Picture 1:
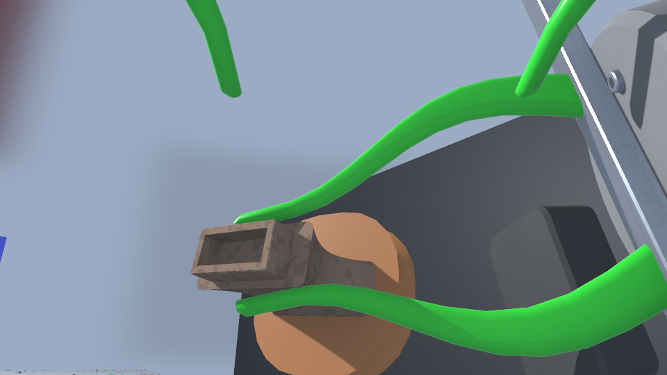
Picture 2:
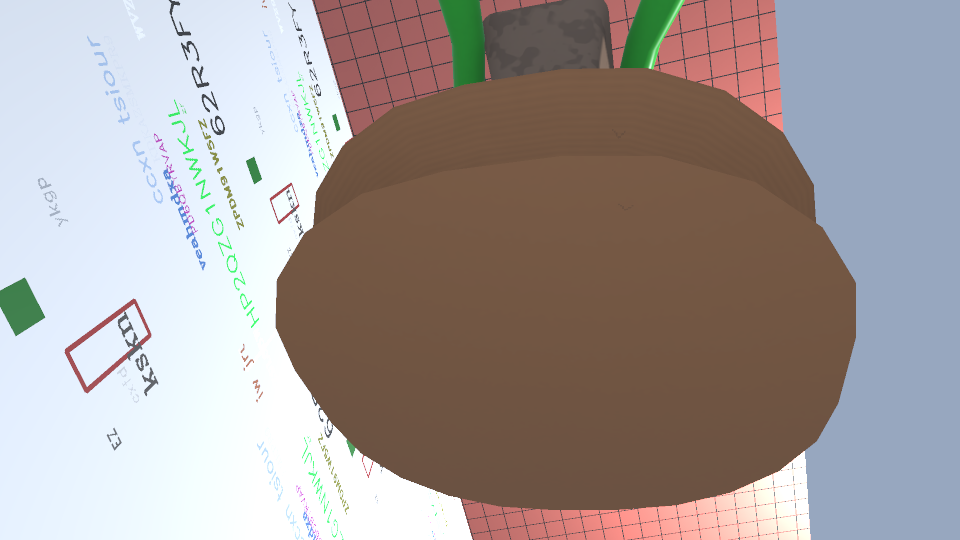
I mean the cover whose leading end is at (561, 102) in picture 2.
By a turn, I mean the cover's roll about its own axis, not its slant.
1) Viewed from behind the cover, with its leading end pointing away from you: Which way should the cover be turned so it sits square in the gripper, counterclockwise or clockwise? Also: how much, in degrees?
clockwise, 13.0 degrees
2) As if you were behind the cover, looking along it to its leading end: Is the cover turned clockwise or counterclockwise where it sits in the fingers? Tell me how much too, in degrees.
counterclockwise, 13.0 degrees
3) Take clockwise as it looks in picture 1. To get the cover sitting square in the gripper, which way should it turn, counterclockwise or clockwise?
counterclockwise
